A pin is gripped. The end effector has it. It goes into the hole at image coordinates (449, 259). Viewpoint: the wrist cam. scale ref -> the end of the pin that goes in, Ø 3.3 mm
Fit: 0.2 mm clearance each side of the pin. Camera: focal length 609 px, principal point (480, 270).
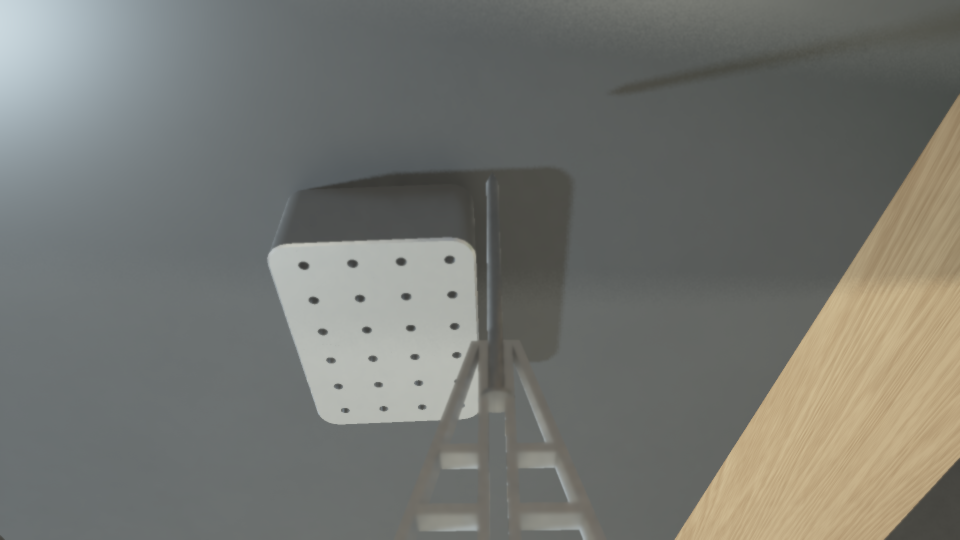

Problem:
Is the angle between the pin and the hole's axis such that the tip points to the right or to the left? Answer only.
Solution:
Right
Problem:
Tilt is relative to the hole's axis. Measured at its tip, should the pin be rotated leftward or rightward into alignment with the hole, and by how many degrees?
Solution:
Leftward, 2°
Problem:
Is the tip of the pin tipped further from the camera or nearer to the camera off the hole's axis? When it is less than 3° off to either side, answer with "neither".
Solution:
neither
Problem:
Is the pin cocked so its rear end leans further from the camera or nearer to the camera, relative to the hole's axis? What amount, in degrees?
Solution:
Further, 1°
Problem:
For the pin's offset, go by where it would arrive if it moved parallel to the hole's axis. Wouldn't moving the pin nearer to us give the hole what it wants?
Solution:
No
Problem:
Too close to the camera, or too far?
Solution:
Too close.
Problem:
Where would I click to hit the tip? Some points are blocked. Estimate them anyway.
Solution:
(492, 173)
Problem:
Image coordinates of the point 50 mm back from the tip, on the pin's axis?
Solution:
(494, 296)
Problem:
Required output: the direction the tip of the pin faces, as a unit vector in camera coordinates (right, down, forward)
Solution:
[0.00, -0.68, 0.73]
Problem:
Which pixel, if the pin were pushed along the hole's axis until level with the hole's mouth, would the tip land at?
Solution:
(492, 171)
